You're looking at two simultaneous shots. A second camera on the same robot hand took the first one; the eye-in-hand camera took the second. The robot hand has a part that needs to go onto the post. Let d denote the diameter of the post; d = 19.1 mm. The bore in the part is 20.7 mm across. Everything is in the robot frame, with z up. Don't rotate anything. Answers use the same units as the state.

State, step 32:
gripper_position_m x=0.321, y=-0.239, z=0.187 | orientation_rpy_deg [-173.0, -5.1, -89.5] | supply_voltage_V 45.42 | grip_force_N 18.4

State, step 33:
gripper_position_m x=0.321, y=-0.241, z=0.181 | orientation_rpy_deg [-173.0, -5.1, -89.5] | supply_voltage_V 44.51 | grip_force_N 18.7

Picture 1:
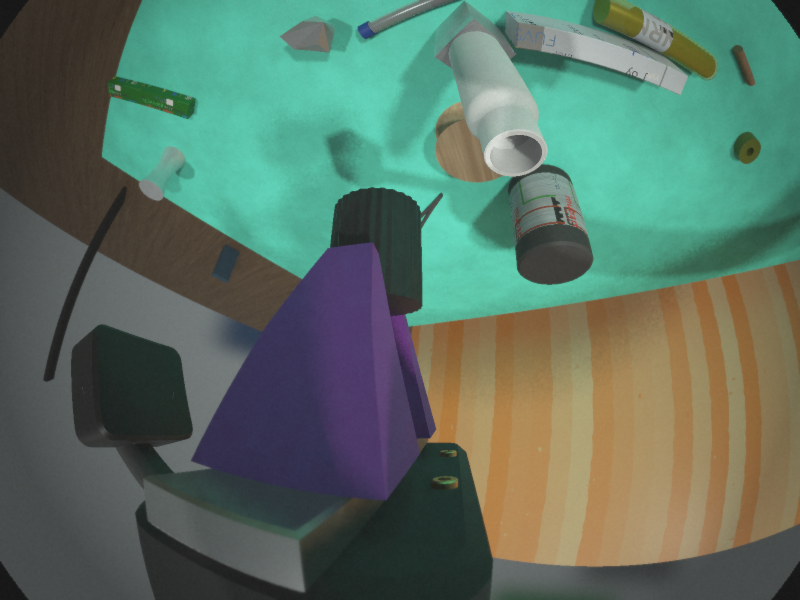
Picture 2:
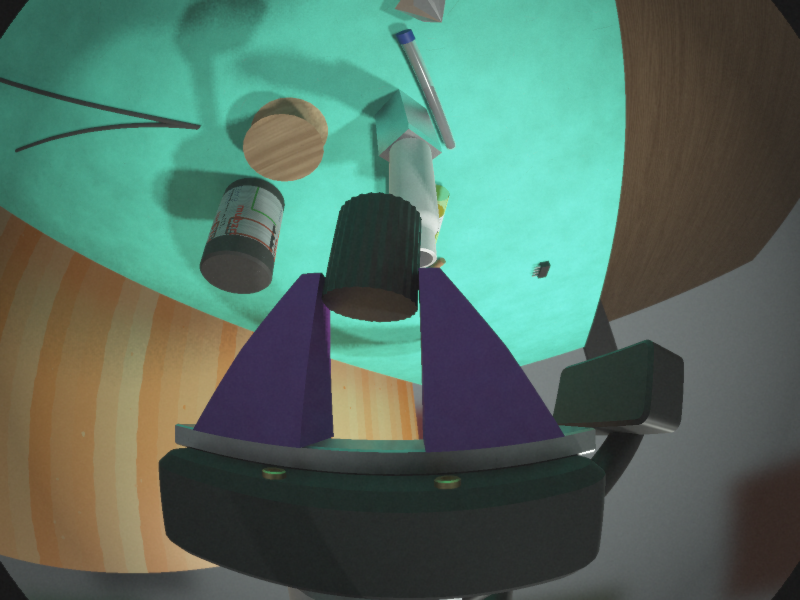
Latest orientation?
[-173.0, -5.1, -89.5]
